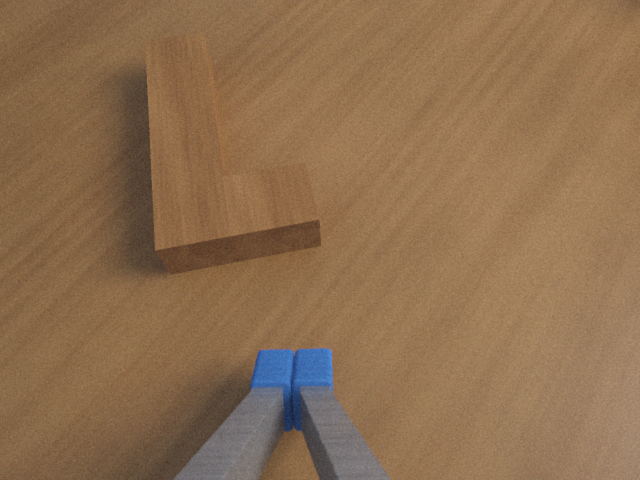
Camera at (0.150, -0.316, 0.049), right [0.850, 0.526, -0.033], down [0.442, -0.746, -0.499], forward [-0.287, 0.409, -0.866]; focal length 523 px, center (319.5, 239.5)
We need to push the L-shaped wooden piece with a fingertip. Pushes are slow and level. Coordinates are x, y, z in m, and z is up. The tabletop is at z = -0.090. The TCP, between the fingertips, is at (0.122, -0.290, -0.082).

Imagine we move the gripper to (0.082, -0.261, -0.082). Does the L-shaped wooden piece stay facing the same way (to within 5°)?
Yes

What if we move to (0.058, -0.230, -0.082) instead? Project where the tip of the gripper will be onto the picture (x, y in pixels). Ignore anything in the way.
(232, 121)
